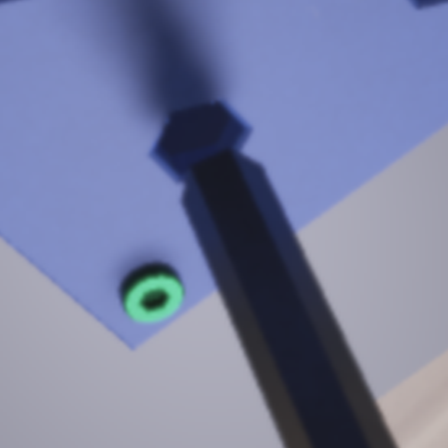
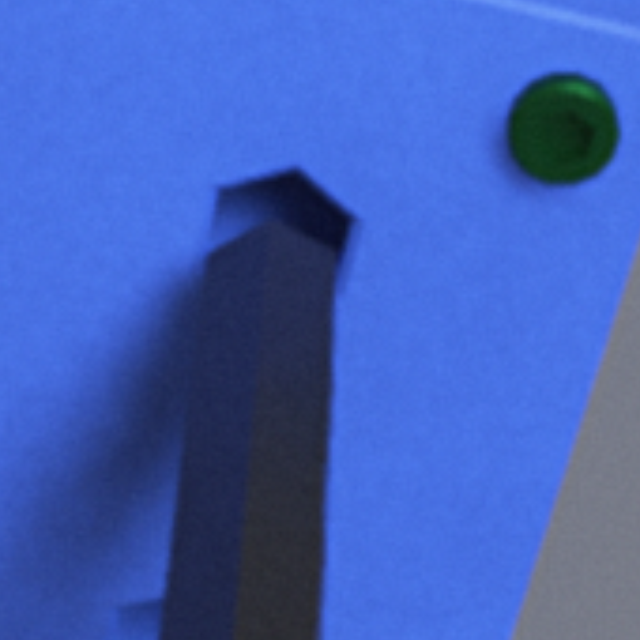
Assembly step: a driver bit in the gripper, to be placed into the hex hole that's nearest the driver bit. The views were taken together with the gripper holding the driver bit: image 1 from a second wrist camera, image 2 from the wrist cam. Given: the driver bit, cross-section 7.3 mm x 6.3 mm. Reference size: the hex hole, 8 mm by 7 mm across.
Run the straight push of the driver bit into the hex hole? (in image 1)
No. Roll the driver bit 14° clockwise, as seen from its tail end. Then push it straight in.

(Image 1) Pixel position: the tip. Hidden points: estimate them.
[219, 178]

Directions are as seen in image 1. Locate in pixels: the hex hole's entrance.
[200, 141]

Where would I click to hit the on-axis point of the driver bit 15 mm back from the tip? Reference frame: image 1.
[277, 307]

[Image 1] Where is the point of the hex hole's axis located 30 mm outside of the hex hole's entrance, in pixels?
[320, 408]

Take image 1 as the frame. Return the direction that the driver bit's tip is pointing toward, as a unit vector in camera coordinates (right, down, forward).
[-0.28, -0.53, 0.80]

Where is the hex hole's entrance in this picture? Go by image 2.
[276, 245]

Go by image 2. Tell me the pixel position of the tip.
[272, 281]

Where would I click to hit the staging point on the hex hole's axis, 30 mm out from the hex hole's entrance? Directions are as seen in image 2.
[250, 565]

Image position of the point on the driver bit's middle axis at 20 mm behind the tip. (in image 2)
[255, 492]

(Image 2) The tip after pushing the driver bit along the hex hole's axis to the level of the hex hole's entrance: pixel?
[276, 239]

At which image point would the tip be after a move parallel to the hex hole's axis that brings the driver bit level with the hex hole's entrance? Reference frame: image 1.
[203, 143]

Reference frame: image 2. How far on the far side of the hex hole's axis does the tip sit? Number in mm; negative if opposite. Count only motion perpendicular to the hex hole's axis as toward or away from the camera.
-0.3

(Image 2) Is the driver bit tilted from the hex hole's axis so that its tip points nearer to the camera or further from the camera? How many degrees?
0°
